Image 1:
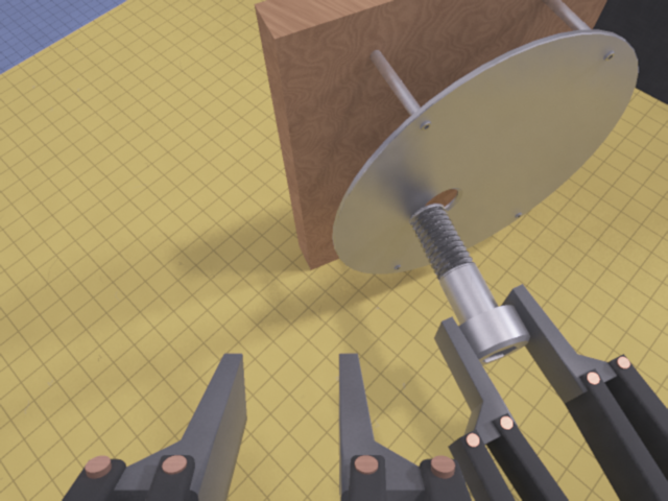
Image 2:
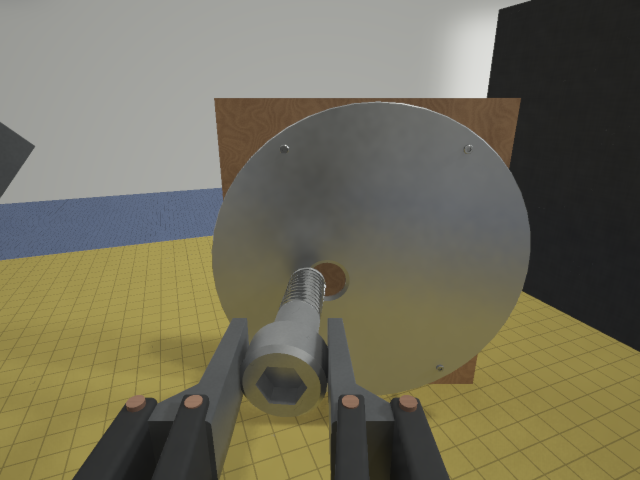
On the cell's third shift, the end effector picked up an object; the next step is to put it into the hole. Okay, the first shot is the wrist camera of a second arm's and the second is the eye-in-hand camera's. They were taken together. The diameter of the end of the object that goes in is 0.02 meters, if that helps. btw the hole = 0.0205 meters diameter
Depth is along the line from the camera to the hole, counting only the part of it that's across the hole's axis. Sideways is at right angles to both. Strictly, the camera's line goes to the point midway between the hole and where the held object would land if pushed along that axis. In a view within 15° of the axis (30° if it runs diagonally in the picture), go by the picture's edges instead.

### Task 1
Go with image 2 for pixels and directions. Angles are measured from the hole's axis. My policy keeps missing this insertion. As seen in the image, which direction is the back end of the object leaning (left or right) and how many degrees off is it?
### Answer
Left, 5 degrees
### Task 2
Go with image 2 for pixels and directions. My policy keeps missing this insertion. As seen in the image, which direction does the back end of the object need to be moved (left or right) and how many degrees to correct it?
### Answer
Right, 5 degrees
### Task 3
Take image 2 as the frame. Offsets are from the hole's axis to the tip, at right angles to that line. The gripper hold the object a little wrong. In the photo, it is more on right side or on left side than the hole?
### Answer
Left side
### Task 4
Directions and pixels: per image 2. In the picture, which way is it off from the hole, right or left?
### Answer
left
